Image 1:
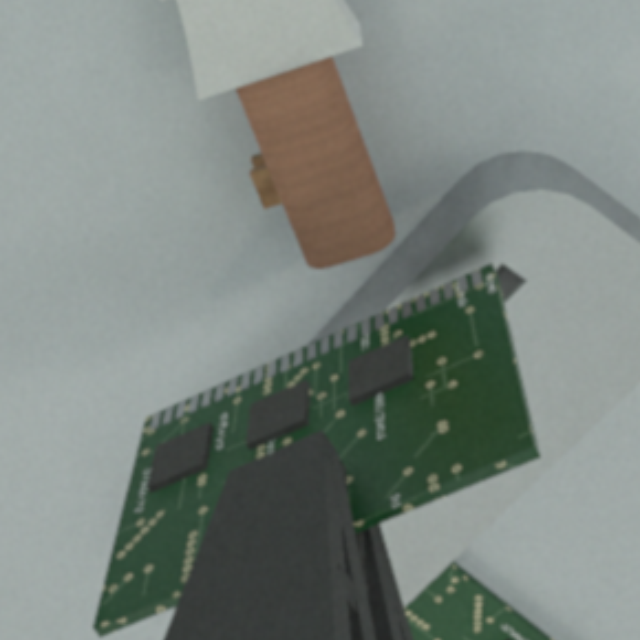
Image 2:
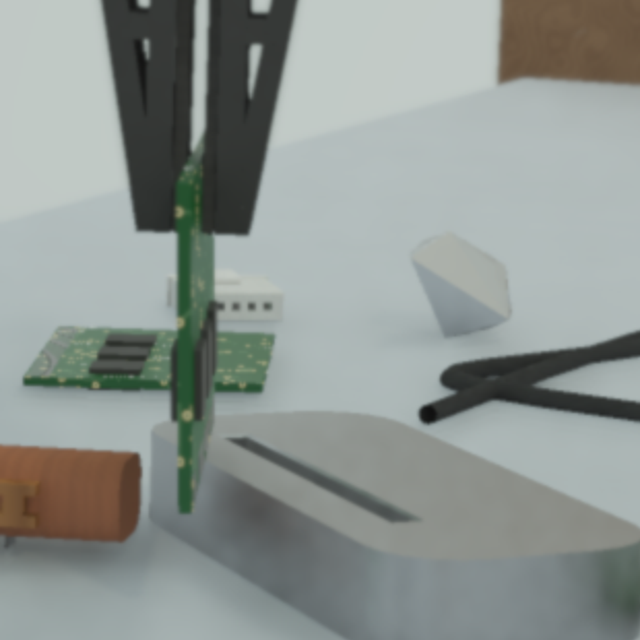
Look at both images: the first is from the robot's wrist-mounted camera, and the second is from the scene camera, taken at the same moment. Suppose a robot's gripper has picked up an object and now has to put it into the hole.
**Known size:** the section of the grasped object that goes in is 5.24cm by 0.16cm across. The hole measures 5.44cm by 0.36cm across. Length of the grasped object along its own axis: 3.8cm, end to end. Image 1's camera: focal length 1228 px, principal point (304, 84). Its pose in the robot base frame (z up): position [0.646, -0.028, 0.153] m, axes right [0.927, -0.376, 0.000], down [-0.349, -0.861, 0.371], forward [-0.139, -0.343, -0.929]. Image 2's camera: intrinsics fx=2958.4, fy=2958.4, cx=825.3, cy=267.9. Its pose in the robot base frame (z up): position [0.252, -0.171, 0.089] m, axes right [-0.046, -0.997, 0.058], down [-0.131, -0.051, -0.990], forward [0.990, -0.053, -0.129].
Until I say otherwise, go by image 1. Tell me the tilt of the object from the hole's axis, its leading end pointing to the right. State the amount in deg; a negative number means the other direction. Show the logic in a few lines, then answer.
Leading end at (316, 346)
10 mm back along its center line: (314, 389)
If it were straight, that would be at (316, 391)
The difference has a component of 2.3 px to the left
At about 7.92 px/mm, that's 2.3 / 7.92 = 0.3 mm
Its tail end leans asin(0.3 / 10) = 2° that way, so its leading end points to the right
Answer: 2
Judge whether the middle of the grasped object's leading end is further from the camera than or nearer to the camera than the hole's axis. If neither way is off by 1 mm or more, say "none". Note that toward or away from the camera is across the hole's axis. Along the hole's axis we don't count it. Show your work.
Image 1: leading end at (316, 346), hole at (382, 408)
Image 2: leading end at (197, 464), hole at (315, 475)
Let g be the gap along the axis, d the offset away from image 1's camera, and s the offset to the right in image 1
s ≈ -8.5 mm
In image 1 it looks -8.8 mm out along the axis: 0.6 g + 0.8 d + 0.03 s = -8.8
In image 2 it looks 1.0 mm out along the axis: 0.98 g - 0.09 d + 0.19 s = 1.0
Solving: g = 1.6 mm, d = -11.9 mm
Answer: Nearer
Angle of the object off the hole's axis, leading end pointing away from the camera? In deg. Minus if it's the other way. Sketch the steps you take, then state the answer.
If it were straight, the object would be seen about 34° from end-on
It's seen about 33° from end-on
Its tail end leans 34 - 33 = 1° nearer to the camera, so its leading end points further from the camera
Answer: 1
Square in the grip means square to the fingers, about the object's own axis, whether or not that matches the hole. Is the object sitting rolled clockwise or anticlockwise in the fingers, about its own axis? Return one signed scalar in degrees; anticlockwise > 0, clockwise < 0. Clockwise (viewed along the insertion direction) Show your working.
Across its leading end, its midline runs from (152, 418) to (489, 268)
Square in the fingers, that would run from (152, 418) to (489, 268)
So it's rolled about 0°
Answer: 0
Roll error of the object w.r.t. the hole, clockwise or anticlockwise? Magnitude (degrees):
Clockwise, 24 degrees
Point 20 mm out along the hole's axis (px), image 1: (392, 508)
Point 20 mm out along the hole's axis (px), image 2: (320, 317)
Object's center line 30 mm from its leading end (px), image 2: (196, 223)
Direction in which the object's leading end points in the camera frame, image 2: [-0.03, 0.99, 0.15]
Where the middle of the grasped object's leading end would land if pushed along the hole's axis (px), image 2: (197, 477)
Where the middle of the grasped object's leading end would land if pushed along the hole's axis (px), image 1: (316, 339)
